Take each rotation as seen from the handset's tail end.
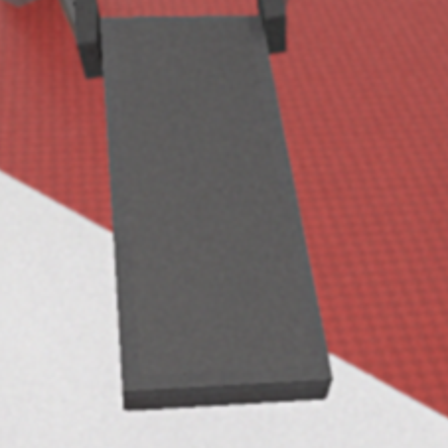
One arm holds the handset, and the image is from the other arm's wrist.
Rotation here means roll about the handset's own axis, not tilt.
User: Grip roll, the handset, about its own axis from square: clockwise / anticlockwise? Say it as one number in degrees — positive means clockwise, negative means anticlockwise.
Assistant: -8.1

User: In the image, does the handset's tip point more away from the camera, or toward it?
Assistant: toward

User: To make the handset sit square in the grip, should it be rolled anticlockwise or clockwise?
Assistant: clockwise
